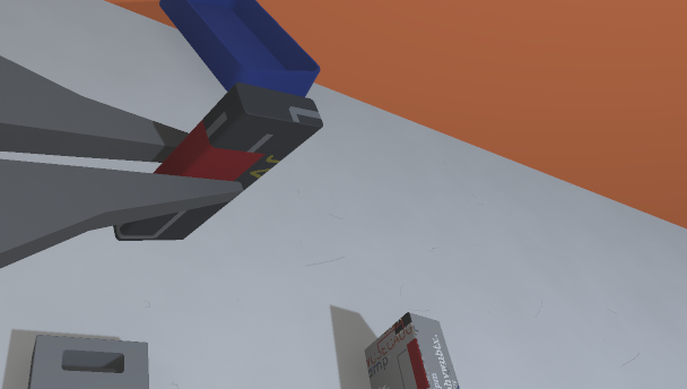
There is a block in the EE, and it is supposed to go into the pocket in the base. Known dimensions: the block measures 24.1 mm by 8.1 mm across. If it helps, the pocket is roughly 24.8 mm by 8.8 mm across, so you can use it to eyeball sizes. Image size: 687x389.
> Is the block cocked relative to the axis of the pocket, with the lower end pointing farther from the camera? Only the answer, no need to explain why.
yes
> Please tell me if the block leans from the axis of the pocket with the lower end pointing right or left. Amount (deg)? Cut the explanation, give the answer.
left, 15 degrees
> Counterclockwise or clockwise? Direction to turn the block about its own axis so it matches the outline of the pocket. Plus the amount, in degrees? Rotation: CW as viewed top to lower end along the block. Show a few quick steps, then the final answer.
Across its lower end, its midline runs from (146, 216) to (152, 240)
Matched to the pocket, that would run from (149, 216) to (148, 240)
So it's rolled about 17° counterclockwise
=> clockwise, 17 degrees
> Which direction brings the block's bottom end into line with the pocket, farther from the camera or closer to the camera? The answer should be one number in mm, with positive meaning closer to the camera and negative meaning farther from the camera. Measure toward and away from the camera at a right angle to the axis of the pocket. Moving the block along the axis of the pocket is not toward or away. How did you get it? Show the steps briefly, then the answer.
Lower end at (149, 228), pocket at (93, 361)
Gap along the axis ≈ 77.8 mm
Pushed straight in, it lands at (99, 351)
Its miss has a component of 11.5 px farther from the camera
Scale that way ≈ 2.29 px/mm
Offset = 11.5 / 2.29 = 5.0 mm
=> 5.0
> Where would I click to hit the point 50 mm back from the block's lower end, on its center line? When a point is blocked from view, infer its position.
(248, 137)
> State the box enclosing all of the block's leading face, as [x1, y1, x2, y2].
[110, 215, 185, 241]
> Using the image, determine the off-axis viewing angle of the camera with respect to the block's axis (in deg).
39 degrees
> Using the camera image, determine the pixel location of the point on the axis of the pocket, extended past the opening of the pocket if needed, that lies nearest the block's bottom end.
(143, 239)
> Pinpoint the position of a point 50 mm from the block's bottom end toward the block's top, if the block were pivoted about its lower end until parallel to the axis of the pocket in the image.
(204, 92)
